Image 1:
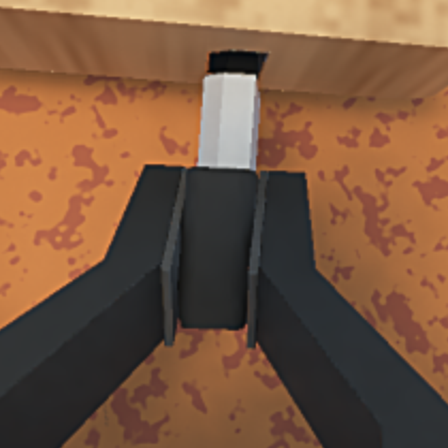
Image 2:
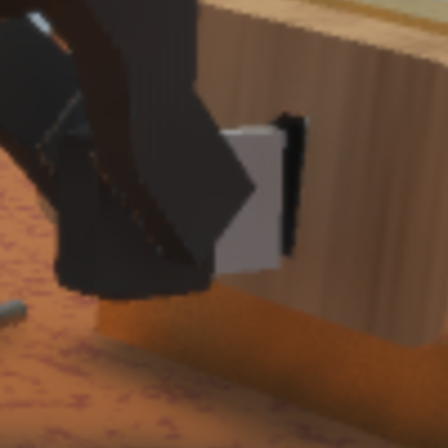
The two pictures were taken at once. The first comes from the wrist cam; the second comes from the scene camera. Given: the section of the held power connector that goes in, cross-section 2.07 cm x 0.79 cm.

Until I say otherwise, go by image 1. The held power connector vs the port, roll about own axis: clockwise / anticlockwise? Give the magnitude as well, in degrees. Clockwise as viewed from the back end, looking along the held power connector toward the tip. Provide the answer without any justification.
6 deg anticlockwise
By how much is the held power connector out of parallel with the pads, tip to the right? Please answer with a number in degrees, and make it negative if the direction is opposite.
0
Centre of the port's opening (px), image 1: x=235, y=65
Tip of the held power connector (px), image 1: x=233, y=86
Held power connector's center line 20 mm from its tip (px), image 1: x=224, y=210
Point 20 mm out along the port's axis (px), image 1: x=226, y=190
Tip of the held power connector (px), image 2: x=264, y=196
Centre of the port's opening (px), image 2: x=279, y=182
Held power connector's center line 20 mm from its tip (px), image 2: x=166, y=205
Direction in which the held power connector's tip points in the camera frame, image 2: [0.80, -0.09, 0.59]
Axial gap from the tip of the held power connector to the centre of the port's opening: 3.0 mm
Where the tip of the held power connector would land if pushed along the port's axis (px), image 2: x=278, y=194
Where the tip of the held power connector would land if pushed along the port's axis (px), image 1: x=234, y=67
